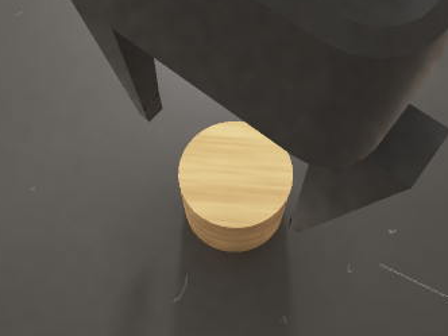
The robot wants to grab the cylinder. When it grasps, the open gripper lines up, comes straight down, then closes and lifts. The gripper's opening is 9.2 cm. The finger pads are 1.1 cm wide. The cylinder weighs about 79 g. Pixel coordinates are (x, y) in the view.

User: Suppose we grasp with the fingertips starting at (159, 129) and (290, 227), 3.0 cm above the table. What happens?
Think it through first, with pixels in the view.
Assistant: Way in: clear.
The fingers overlap it by 1.9 cm from their tips.
Width at the pads: 5.8 cm
Once gripped, the pads press on it head-on.
Weight: about 79 g
Center of mass: (235, 188), 0.0 cm horizontally from the middle of where it's gripped
The pads can hold that.
Answer: It's held firmly, and lifts cleanly.
